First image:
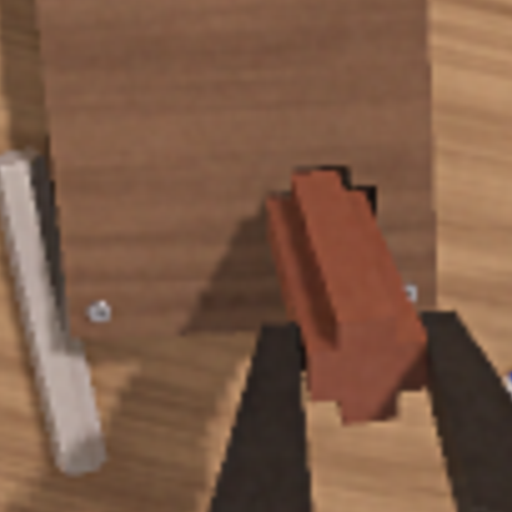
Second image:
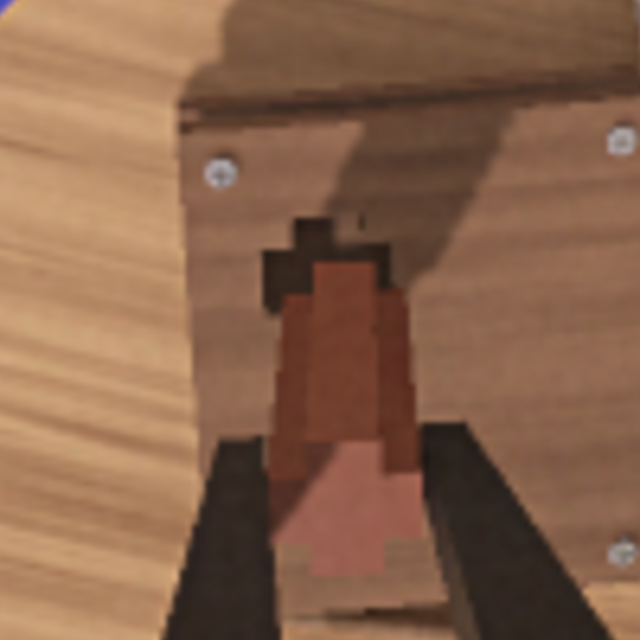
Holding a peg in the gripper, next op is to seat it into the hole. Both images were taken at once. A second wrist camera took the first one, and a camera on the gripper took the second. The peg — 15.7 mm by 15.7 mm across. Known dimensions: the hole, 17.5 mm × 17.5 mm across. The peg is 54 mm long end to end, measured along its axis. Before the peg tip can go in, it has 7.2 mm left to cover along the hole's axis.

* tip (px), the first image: (315, 215)
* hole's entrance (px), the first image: (324, 214)
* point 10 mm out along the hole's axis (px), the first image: (327, 237)
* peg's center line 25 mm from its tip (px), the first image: (337, 279)
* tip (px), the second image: (346, 318)
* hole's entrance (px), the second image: (329, 279)
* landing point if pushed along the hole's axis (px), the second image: (342, 298)
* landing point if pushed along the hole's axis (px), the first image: (313, 199)
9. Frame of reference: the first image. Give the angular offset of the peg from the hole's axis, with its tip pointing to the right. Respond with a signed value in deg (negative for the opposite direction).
-4.5
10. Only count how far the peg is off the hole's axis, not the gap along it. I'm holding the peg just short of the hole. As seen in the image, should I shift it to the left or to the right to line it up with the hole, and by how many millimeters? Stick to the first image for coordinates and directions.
To the right, 1.4 mm
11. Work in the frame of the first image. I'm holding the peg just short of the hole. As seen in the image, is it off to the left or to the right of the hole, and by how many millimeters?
To the left, 1.4 mm
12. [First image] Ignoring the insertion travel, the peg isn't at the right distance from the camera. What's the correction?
Move it farther from the camera.
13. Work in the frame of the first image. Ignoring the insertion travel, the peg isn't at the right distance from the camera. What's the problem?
It's too close to the camera.
